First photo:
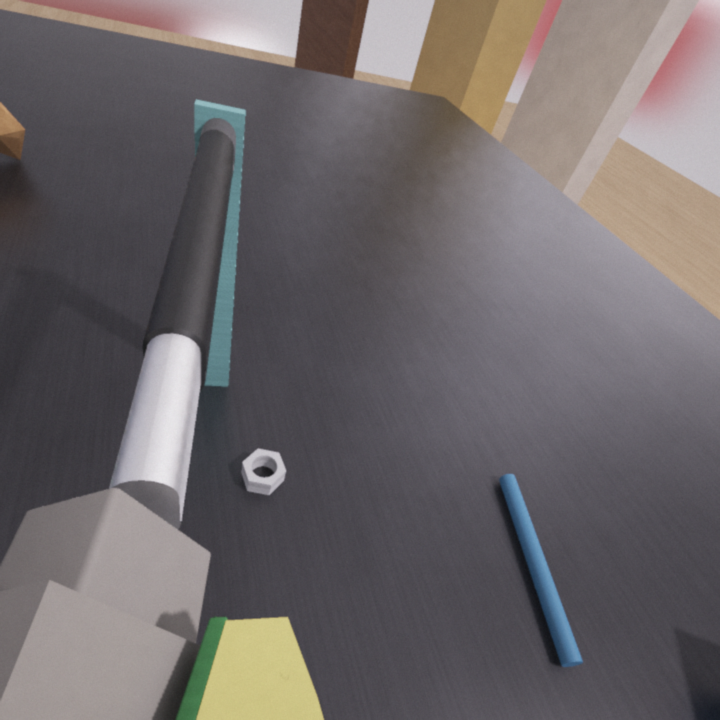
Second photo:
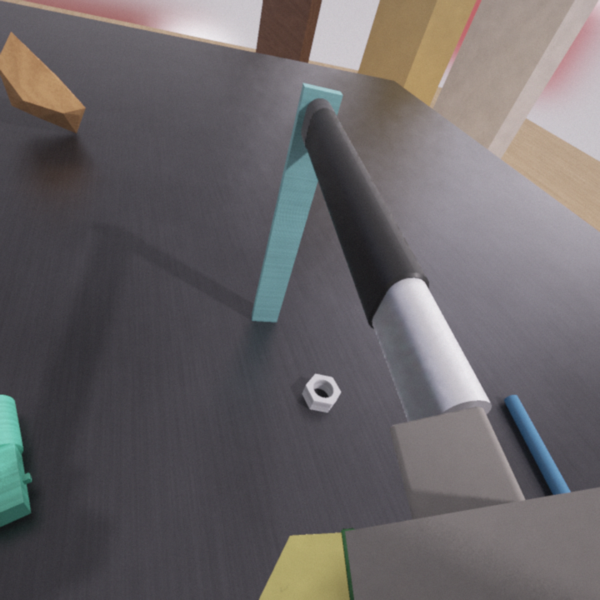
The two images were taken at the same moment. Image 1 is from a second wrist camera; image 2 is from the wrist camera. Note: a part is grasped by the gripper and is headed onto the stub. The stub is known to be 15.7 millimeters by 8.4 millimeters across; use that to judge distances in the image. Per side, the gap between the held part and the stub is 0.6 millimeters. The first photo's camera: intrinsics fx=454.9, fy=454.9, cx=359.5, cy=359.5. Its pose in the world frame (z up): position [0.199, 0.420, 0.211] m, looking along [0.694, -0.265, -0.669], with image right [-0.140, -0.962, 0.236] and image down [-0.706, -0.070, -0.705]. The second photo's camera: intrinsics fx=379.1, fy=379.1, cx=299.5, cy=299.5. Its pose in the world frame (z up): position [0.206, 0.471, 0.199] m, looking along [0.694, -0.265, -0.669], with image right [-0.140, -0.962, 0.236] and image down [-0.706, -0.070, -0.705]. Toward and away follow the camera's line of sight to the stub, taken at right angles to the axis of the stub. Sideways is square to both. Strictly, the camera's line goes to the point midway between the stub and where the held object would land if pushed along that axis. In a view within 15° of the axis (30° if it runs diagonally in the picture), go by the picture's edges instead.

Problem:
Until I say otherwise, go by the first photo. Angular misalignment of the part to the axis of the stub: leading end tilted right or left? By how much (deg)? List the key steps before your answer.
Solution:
Leading end at (127, 533)
10 mm back along its center line: (101, 617)
If it were straight, that would be at (109, 617)
The difference has a component of 7.4 px left
At about 9.68 px/mm, that's 7.4 / 9.68 = 0.8 mm
Its back end leans asin(0.8 / 10) = 5° that way, so its leading end points right
=> 5° right
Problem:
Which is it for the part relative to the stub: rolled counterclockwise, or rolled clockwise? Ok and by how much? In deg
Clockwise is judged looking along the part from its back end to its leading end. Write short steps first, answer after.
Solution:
Across its leading end, its midline runs from (69, 497) to (174, 562)
Matched to the stub, that would run from (118, 493) to (135, 565)
So it's rolled about 32° counterclockwise
=> 32° counterclockwise
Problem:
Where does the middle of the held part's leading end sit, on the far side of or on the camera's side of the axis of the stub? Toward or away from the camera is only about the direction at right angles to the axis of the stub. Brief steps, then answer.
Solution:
The first photo: leading end at (127, 533), stub at (146, 511)
The second photo: leading end at (439, 444), stub at (451, 426)
Let g be the gap along the axis, d the offset away from the first photo's camera, and s the offset to the right in the first photo
s ≈ -1.7 mm
In the first photo it looks 2.9 mm out along the axis: 0.89 g + 0.46 d + 0.01 s = 2.9
In the second photo it looks -2.9 mm across the axis (right is positive): -0.76 d + 0.65 s = -2.9
Solving: g = 2.1 mm, d = 2.4 mm
=> far side
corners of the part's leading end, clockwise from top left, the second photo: (388, 424), (482, 404), (482, 460), (406, 475)
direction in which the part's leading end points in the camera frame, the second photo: [-0.07, -0.69, 0.72]
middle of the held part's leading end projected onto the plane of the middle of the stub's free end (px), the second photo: (434, 432)
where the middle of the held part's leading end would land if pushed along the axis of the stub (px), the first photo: (131, 518)
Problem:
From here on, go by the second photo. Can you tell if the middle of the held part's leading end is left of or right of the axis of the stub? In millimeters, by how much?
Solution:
2.9 mm left
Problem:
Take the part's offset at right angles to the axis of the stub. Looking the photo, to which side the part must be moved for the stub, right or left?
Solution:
Right
